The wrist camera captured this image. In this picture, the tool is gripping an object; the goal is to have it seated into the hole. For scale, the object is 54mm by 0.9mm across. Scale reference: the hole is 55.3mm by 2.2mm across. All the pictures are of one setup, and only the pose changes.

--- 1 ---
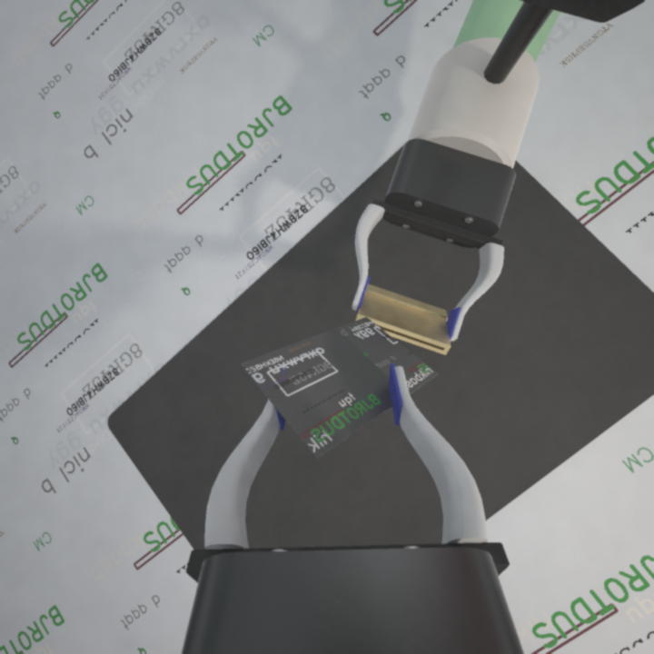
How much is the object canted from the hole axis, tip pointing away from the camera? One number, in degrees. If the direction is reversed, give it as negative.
9
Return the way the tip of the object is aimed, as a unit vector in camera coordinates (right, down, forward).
[0.73, -0.26, 0.63]

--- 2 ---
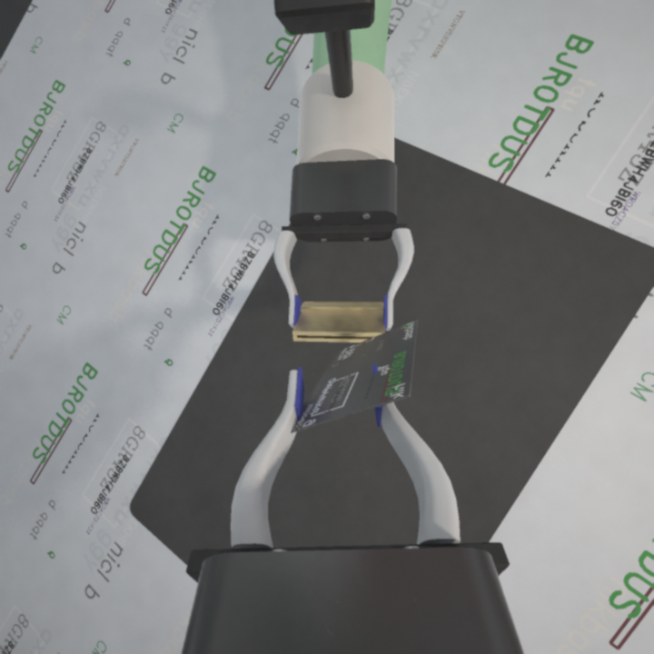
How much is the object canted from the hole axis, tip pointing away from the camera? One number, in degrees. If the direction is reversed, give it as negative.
8
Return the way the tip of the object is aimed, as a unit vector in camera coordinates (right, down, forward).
[0.29, -0.32, 0.90]

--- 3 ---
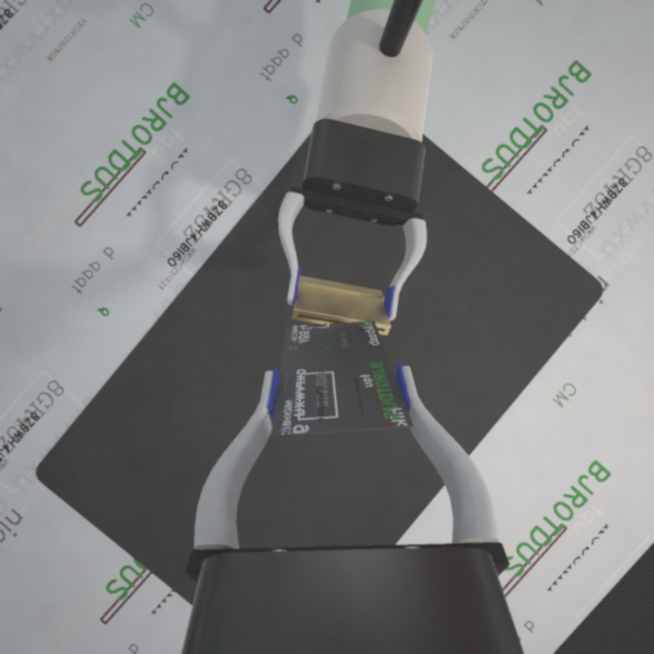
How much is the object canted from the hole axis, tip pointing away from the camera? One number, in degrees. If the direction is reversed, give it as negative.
4
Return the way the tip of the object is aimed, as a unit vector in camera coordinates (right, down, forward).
[-0.04, -0.48, 0.88]

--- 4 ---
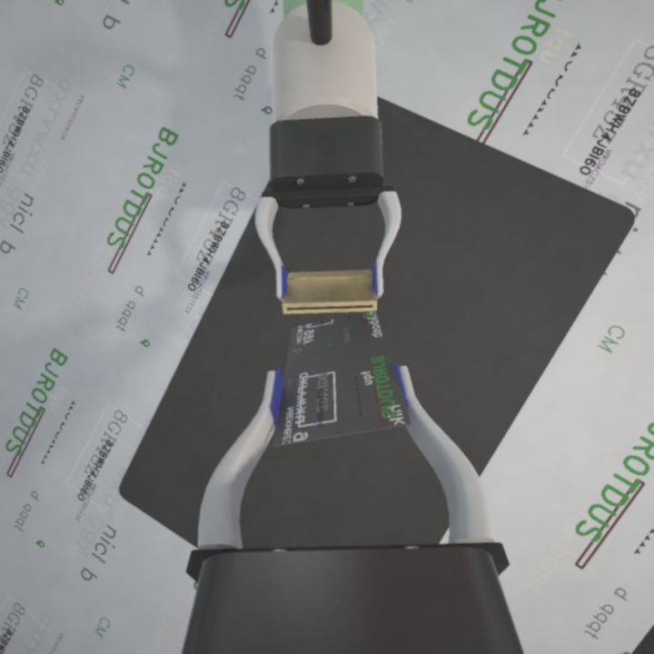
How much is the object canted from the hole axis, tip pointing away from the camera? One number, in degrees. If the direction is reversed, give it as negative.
0
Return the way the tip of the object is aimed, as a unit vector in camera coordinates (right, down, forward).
[0.00, -0.54, 0.84]

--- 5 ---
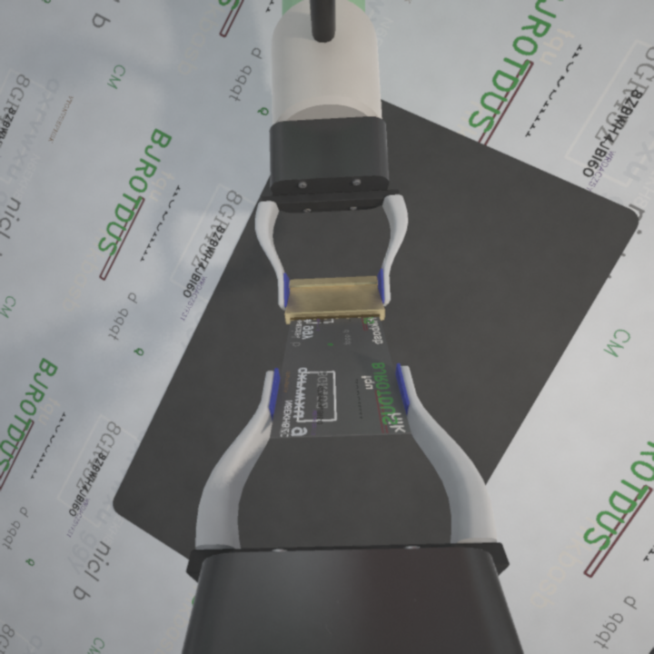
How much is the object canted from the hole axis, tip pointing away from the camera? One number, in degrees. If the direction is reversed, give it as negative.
0
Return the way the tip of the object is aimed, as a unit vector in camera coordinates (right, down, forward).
[0.00, -0.54, 0.84]

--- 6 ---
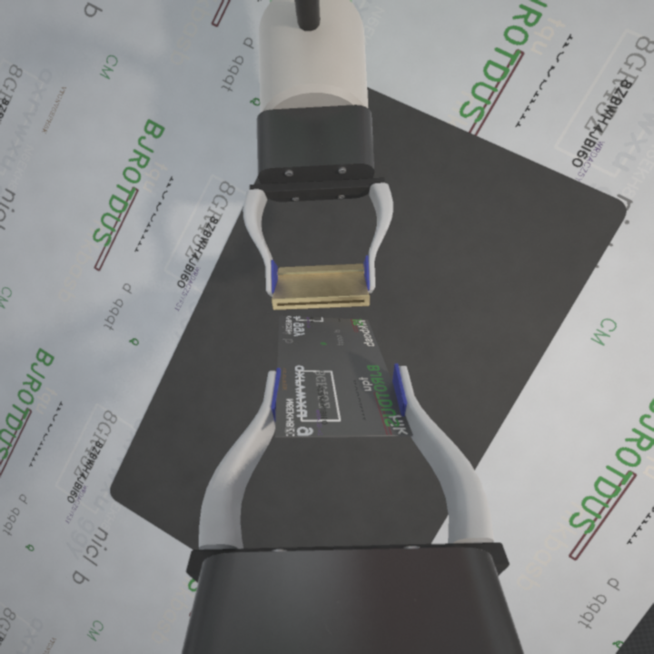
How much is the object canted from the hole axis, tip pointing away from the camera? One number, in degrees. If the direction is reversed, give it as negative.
0
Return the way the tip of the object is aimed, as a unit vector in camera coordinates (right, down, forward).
[-0.10, -0.55, 0.83]

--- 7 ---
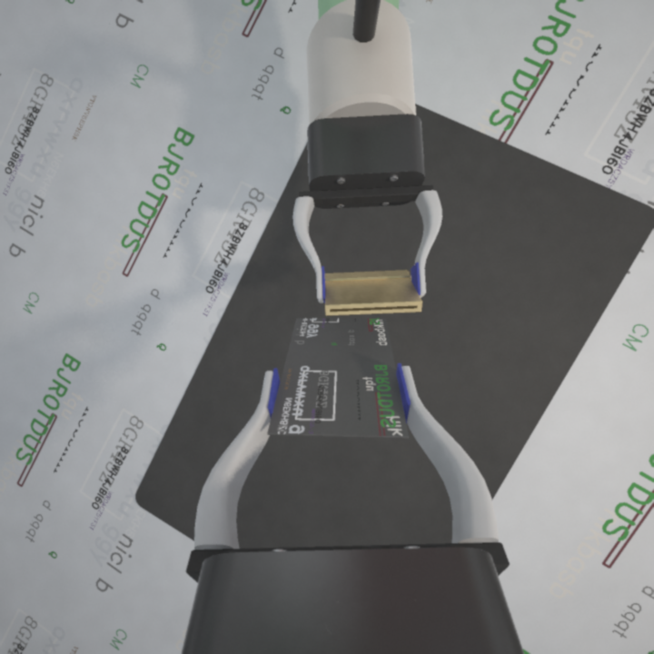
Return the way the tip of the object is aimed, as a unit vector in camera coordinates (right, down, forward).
[0.05, -0.54, 0.84]

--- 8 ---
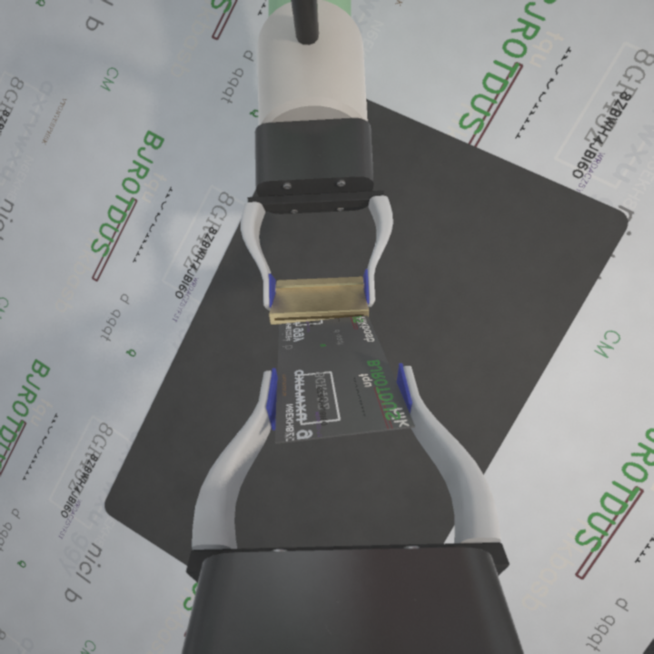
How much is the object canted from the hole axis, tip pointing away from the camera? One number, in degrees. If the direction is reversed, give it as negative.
0
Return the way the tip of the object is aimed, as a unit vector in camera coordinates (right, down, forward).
[-0.11, -0.53, 0.84]
